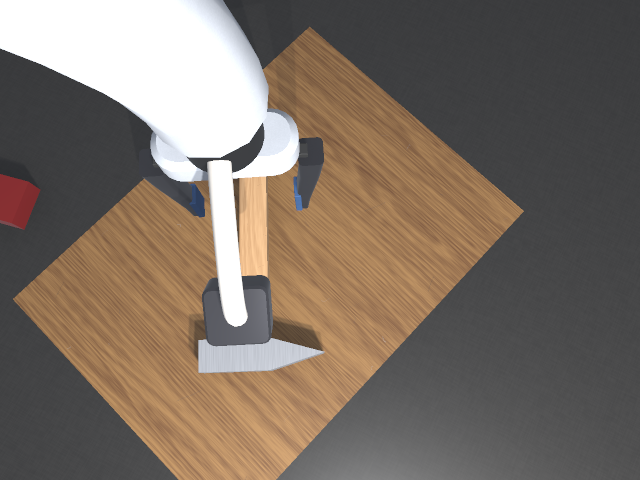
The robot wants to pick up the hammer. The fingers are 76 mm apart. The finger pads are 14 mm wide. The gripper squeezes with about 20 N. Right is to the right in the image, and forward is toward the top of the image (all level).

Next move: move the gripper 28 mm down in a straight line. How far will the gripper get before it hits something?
All the way
